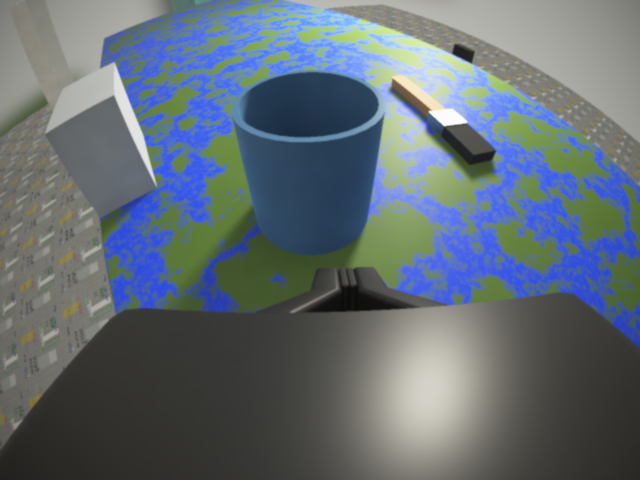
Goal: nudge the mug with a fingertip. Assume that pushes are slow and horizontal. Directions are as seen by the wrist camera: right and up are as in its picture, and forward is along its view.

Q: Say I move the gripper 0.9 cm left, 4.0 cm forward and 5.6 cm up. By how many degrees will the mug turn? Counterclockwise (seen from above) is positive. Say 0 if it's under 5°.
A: 0
